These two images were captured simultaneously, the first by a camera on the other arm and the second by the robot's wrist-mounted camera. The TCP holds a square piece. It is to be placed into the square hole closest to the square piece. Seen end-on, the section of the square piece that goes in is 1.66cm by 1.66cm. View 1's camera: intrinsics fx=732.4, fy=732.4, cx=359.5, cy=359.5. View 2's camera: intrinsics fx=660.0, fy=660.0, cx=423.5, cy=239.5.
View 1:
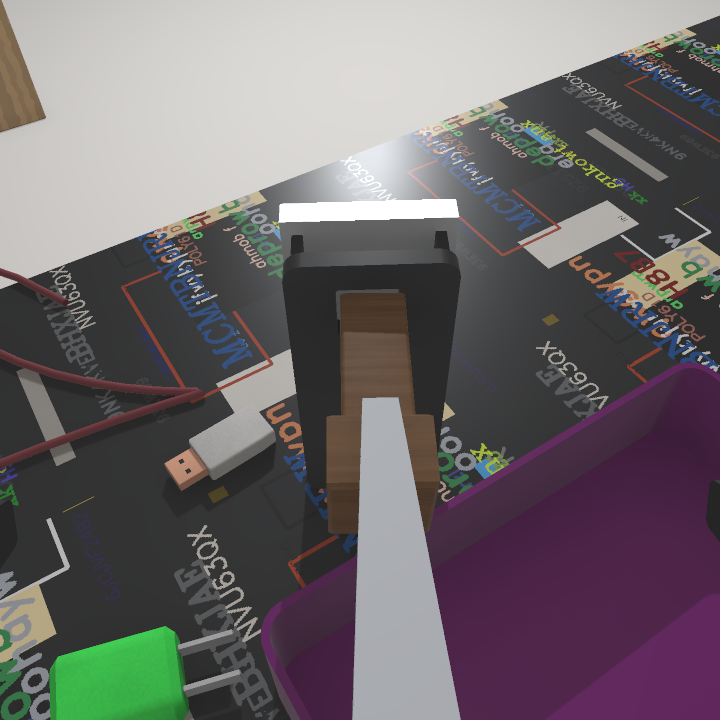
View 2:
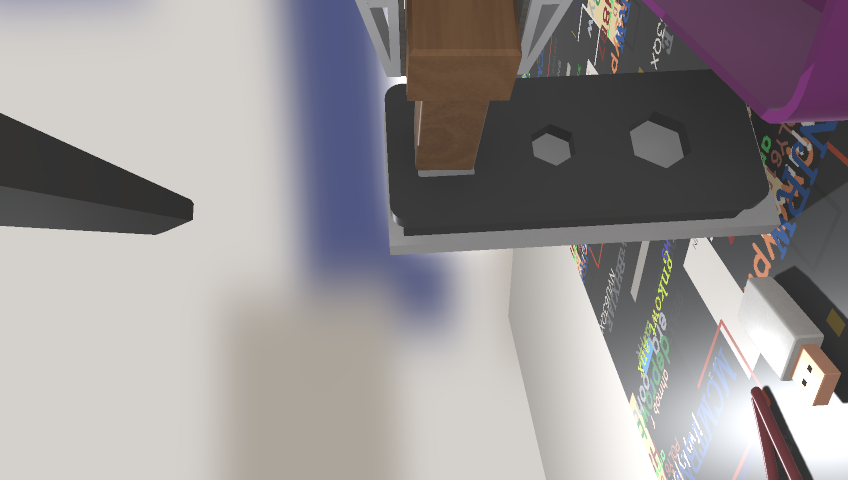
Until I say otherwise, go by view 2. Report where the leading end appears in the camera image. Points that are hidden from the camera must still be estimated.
(443, 146)
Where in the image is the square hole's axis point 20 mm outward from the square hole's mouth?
(448, 111)
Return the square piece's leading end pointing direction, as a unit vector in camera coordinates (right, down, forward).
[-0.04, 0.37, 0.93]
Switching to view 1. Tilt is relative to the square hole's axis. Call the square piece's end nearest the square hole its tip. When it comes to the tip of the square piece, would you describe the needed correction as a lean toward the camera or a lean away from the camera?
Away
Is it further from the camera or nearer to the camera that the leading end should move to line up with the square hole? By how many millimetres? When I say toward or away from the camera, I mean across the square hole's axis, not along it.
Further, 0.6 mm
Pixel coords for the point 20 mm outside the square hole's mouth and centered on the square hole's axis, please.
(371, 370)
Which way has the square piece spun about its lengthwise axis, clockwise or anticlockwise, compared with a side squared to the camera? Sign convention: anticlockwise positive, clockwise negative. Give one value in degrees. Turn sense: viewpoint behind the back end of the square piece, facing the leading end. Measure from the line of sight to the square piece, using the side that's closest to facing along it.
-4
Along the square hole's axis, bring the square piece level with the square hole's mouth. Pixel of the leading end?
(371, 310)
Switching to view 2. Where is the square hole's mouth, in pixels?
(445, 149)
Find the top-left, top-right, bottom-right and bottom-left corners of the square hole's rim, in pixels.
(414, 126), (471, 123), (477, 174), (418, 177)
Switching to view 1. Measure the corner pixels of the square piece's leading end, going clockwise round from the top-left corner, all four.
(344, 293), (400, 292), (397, 329), (344, 329)
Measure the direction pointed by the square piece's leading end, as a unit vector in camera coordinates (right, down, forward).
[-0.03, -0.79, 0.61]
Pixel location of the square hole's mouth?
(368, 312)
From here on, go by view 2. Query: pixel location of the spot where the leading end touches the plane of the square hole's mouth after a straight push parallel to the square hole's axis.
(443, 147)
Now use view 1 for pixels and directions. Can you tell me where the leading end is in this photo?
(371, 311)
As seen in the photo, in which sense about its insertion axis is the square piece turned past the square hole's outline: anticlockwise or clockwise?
clockwise
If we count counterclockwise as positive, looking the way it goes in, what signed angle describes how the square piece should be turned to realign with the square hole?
2°
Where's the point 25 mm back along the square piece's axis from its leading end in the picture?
(375, 388)
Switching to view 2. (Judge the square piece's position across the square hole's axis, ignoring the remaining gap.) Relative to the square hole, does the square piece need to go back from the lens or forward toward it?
Forward toward the lens, 0.8 mm.
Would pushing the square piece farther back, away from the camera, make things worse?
Yes
